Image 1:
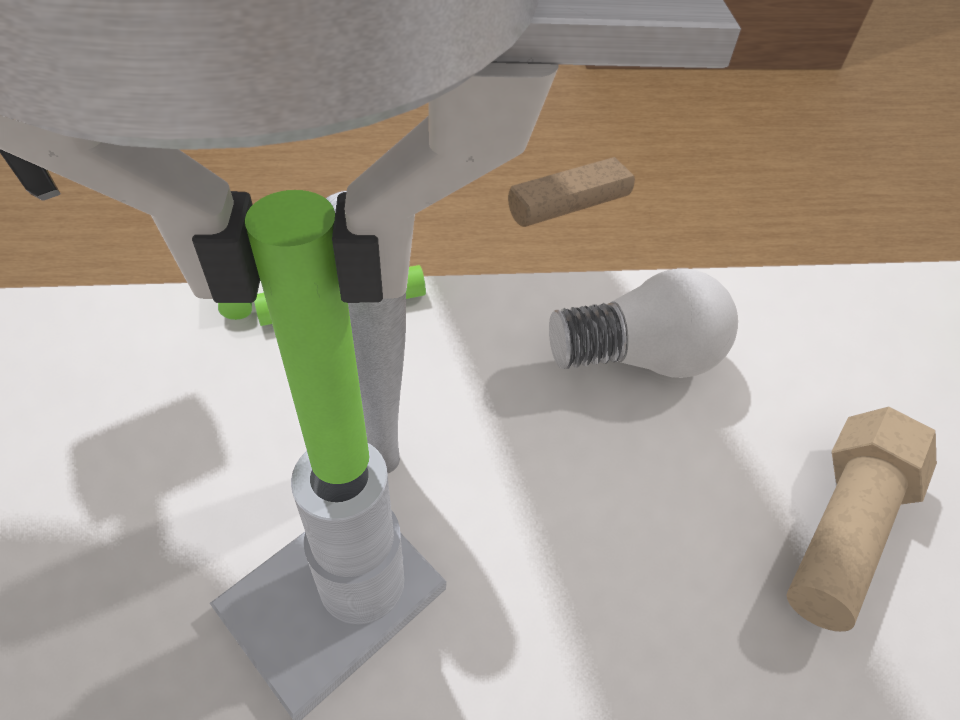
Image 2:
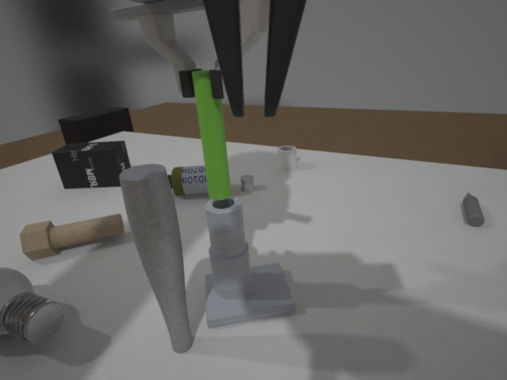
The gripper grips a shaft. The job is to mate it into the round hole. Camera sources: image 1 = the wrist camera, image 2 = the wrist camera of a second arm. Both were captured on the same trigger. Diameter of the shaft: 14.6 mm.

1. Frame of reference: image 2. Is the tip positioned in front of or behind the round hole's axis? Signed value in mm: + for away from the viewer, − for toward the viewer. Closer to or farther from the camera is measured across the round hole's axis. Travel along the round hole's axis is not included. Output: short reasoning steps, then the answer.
Image 2: tip at [220, 195], round hole at [223, 203]
Image 1: tip at [340, 458], round hole at [339, 476]
Let g be the gap along the axis, d the offset away from image 2's camera, and s the offset to the right in image 2
s ≈ -1.4 mm
In image 2 it looks 5.7 mm out along the axis: 0.89 g + 0.46 d = 5.7
In image 1 it looks 4.3 mm out along the axis: 0.51 g - 0.78 d - 0.36 s = 4.3
Solving: g = 6.7 mm, d = -0.5 mm
Answer: -0.5
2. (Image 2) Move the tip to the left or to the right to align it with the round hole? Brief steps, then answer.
Tip at [220, 195], round hole at [223, 203]
Gap along the axis ≈ 6.7 mm
Pushed straight in, it lands at [221, 204]
Its miss has a component of 2.1 px to the left
Scale that way ≈ 1.51 px/mm
Offset = 2.1 / 1.51 = 1.4 mm
Answer: Right
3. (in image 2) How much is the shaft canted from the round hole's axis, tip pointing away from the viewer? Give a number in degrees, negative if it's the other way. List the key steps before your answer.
If it were straight, the shaft would be seen about 65° from end-on
It's seen about 65° from end-on
Its top leans 65 - 65 = 0°
Answer: 0
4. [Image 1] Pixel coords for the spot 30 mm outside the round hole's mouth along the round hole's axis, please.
[324, 409]
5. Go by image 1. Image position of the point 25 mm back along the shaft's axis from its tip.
[328, 400]
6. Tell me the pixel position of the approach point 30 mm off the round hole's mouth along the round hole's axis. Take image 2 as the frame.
[218, 161]
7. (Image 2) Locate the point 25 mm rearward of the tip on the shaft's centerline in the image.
[215, 159]
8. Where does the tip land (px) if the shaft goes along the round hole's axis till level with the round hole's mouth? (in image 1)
[342, 471]
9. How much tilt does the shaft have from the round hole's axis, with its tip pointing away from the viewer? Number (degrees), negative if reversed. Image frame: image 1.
0
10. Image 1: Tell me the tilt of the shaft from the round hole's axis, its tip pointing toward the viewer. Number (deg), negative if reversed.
0
